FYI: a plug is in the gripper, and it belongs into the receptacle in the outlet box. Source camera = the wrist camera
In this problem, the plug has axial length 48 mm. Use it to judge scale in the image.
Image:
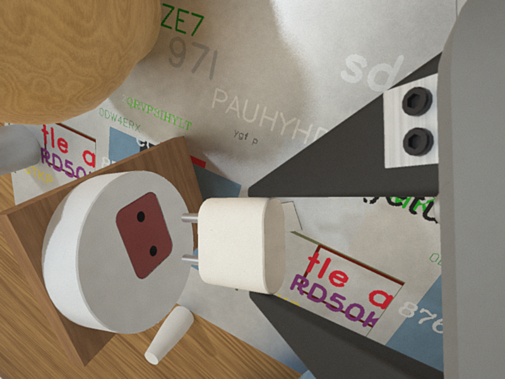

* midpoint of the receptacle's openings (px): (147, 234)
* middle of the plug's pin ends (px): (184, 238)
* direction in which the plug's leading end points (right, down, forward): [-0.84, 0.03, 0.54]
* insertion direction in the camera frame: [-0.90, 0.06, 0.43]
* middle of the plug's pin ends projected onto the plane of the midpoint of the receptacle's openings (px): (150, 237)
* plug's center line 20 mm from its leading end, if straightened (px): (221, 238)
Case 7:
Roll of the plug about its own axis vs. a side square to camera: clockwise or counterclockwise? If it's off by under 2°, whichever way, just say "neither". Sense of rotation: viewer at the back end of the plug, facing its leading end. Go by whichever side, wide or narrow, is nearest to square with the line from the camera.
counterclockwise
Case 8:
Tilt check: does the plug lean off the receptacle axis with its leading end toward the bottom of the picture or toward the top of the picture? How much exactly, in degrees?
3° up
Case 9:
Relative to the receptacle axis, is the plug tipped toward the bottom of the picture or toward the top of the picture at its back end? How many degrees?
3° down
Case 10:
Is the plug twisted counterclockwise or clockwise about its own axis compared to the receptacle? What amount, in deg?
24° clockwise
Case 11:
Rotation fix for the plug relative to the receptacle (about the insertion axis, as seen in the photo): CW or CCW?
CCW
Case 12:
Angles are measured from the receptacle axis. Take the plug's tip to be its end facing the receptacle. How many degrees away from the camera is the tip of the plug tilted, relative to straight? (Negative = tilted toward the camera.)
7°
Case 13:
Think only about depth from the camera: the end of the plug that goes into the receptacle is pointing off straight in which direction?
Away from the camera
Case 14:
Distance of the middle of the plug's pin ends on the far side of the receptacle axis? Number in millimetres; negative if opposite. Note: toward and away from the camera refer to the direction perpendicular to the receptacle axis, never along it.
3
